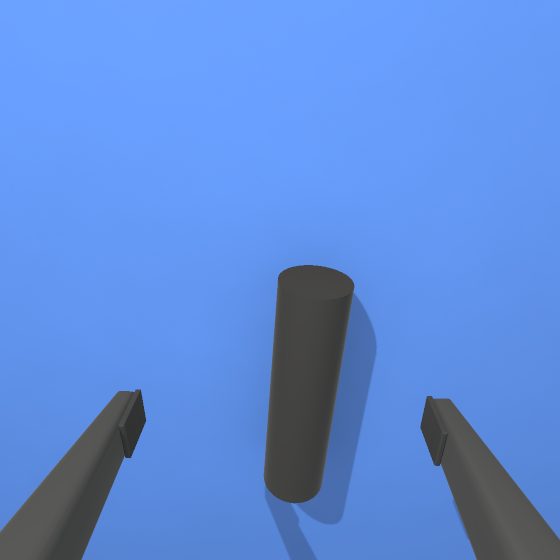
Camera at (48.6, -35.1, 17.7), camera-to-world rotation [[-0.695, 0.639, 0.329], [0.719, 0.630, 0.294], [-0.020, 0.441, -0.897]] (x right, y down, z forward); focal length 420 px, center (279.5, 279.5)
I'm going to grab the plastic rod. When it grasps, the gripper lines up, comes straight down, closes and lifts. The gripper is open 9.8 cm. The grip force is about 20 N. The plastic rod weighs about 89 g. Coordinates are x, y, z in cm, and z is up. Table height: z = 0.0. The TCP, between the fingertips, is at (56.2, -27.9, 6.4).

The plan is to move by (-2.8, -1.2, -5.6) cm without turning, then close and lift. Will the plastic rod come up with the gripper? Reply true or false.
true
